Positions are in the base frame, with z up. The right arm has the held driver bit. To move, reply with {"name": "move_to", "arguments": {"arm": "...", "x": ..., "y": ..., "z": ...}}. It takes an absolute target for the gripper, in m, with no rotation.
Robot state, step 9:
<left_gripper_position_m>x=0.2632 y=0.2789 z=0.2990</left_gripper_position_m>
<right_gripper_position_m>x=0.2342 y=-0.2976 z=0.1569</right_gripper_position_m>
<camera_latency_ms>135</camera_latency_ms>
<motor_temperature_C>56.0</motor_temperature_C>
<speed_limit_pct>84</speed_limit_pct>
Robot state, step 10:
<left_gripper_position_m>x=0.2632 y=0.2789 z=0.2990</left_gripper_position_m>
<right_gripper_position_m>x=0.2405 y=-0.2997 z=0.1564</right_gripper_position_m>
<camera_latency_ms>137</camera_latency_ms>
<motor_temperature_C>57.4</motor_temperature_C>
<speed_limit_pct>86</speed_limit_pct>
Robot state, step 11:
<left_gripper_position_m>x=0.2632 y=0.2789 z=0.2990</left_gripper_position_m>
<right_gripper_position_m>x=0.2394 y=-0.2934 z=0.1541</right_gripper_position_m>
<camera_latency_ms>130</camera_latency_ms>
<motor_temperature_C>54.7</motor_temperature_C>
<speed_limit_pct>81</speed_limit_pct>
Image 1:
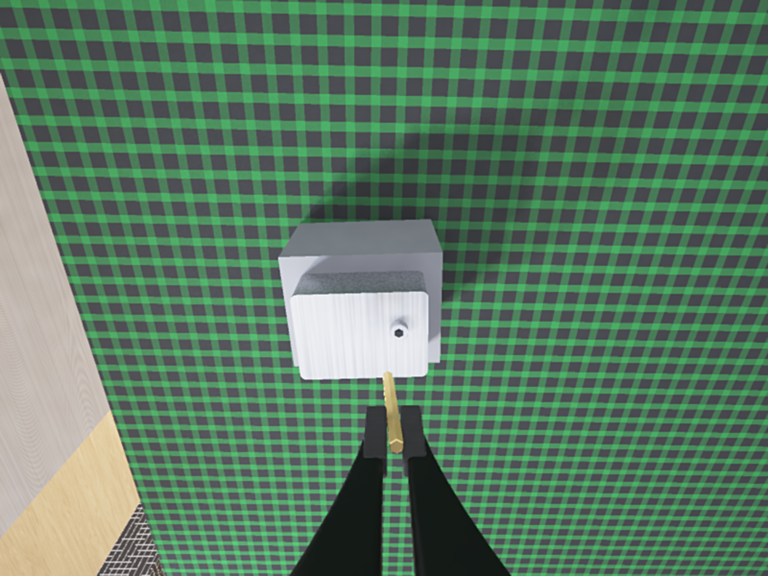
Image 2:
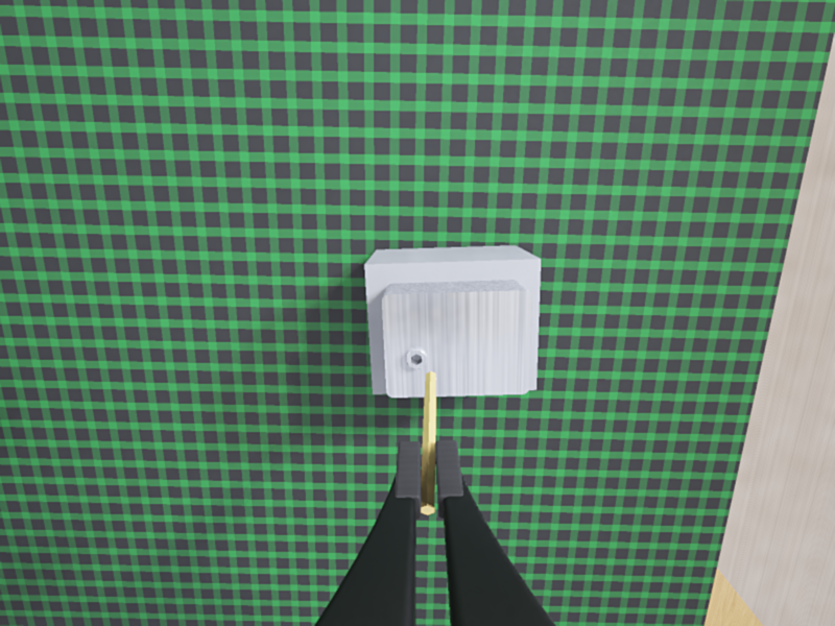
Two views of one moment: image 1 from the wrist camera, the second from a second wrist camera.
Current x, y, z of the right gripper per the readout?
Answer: x=0.2394 y=-0.2934 z=0.1541
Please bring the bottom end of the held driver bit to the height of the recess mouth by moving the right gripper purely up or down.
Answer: {"name": "move_to", "arguments": {"arm": "right", "x": 0.2394, "y": -0.2934, "z": 0.1262}}
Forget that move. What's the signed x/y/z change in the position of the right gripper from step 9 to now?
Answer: x=0.0052 y=0.0042 z=-0.0028
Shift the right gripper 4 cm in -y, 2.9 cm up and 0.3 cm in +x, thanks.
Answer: {"name": "move_to", "arguments": {"arm": "right", "x": 0.2424, "y": -0.3334, "z": 0.1831}}
